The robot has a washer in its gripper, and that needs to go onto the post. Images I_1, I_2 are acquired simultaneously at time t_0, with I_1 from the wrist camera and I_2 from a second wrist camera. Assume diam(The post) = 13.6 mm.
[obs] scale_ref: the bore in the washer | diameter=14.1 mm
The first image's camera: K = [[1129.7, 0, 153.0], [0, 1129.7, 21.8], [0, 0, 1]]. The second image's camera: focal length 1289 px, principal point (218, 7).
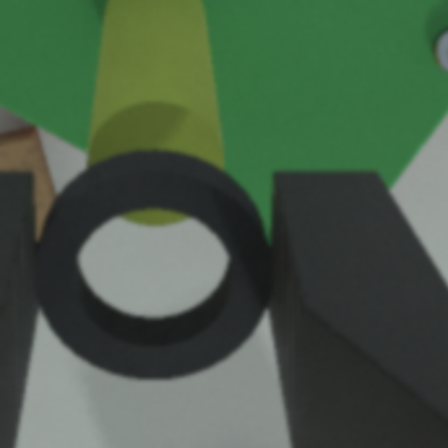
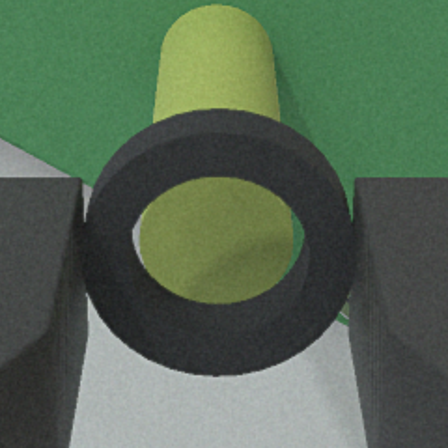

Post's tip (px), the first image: (155, 165)
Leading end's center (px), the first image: (153, 251)
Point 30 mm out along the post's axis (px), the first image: (156, 347)
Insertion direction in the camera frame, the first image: [0.00, -0.32, 0.95]
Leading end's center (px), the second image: (218, 228)
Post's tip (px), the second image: (216, 241)
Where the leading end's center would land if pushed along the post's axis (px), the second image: (218, 187)
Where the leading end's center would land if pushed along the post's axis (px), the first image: (153, 213)
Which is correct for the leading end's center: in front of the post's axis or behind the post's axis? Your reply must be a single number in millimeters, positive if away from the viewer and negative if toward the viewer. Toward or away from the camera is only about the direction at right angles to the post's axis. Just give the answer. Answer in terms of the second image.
-5.3
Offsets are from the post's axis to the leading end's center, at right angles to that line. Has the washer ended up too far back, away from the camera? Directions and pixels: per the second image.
No
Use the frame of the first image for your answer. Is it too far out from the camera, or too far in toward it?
Too far out from the camera, 5.3 mm.
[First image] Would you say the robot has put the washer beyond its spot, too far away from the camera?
Yes
